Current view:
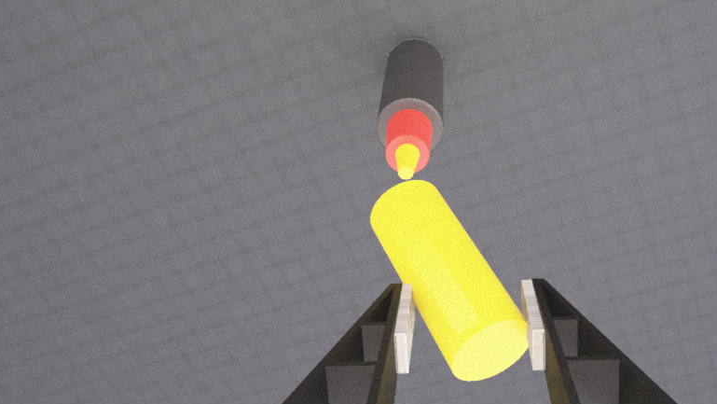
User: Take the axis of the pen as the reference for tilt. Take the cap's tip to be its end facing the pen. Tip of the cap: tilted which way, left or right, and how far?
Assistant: 26.1° to the left

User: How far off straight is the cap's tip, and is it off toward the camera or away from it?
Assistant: 9.8°, toward the camera

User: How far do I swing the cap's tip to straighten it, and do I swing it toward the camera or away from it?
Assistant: 9.8°, away from the camera

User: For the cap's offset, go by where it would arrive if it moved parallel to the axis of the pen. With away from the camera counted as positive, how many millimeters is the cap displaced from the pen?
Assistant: -2.1 mm

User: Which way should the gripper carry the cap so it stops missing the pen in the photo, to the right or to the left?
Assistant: It should carry it to the left.

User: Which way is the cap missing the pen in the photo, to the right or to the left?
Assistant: It's missing it to the right.
